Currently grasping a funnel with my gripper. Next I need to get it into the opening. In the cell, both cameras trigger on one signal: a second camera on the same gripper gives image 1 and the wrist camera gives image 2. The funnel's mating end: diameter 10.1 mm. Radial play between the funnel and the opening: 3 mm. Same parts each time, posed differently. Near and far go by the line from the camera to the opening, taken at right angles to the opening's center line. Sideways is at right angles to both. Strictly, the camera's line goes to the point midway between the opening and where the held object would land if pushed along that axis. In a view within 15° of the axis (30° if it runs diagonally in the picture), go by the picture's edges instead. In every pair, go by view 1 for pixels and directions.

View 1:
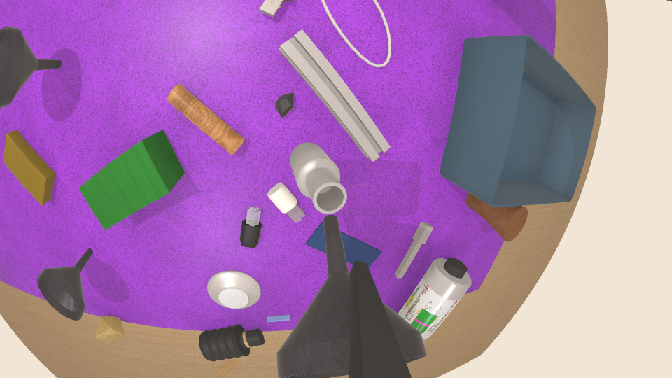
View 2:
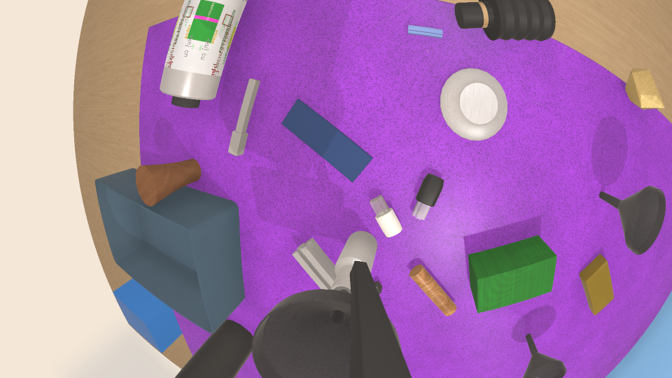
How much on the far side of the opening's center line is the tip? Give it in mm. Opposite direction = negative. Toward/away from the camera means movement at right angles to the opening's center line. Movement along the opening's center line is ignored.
+6.7
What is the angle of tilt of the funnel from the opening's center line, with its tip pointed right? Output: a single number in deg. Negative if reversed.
+15.3
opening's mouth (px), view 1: (330, 198)
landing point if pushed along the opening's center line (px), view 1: (326, 211)

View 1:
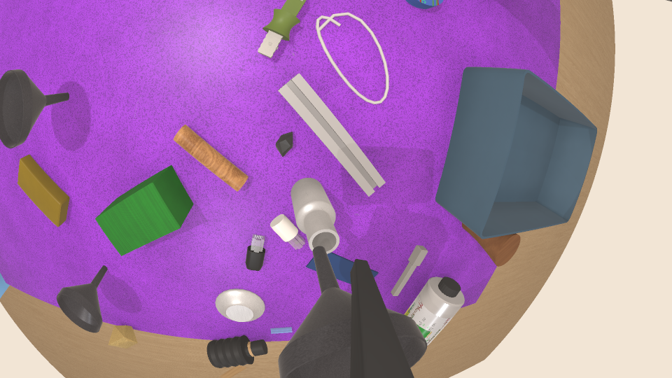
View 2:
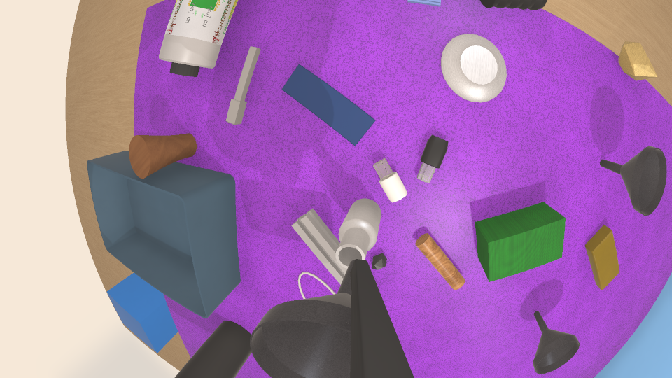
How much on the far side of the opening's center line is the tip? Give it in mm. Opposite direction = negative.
-1.3
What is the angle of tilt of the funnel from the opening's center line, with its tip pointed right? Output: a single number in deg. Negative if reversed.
+1.0
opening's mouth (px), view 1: (324, 242)
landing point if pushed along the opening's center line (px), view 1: (316, 243)

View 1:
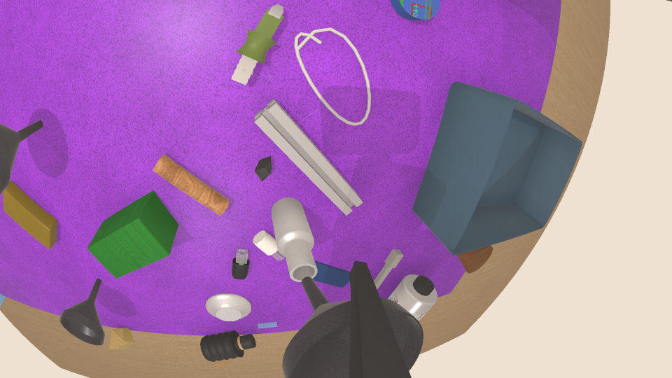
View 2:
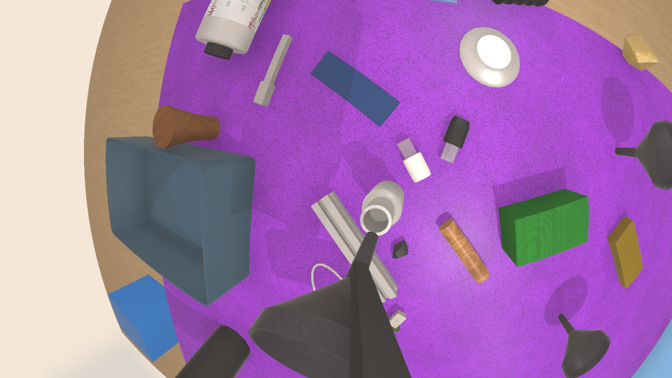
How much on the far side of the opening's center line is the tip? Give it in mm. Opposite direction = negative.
-6.0
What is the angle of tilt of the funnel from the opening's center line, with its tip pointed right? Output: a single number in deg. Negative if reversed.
-6.9
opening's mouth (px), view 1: (303, 273)
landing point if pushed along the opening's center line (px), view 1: (303, 267)

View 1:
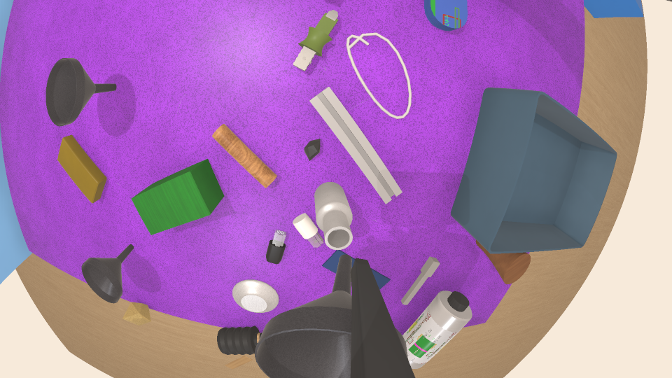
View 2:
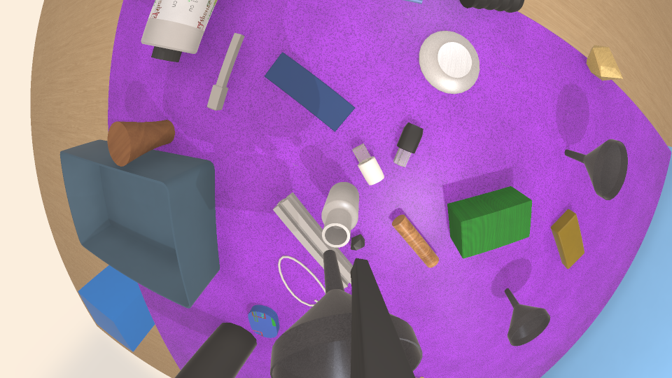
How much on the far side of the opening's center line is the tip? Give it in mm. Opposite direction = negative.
+0.5
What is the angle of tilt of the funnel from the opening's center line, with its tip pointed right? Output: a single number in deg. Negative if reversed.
+11.3
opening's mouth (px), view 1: (338, 238)
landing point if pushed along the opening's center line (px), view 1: (340, 238)

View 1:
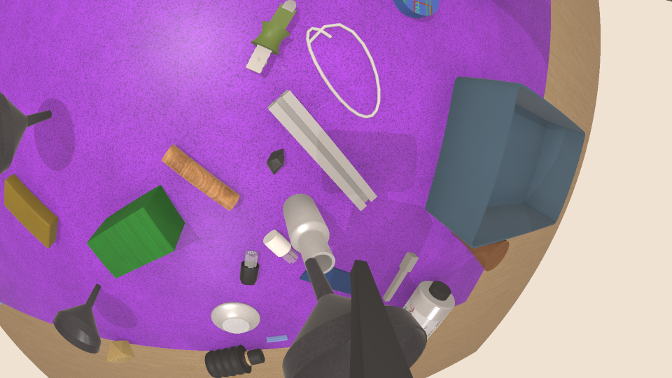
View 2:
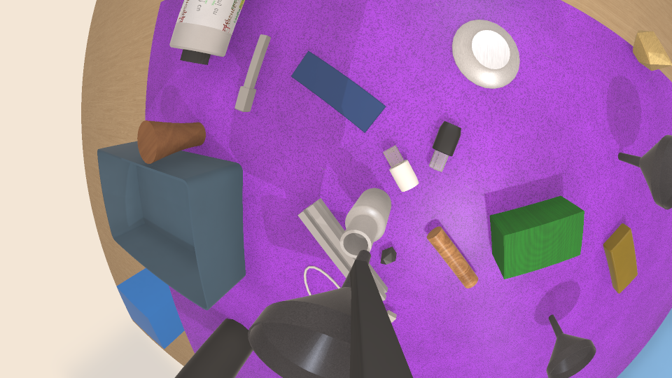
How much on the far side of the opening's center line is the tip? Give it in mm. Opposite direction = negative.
-6.4
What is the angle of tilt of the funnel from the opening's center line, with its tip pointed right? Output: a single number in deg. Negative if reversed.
-2.2
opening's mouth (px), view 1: (320, 263)
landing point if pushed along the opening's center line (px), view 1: (310, 260)
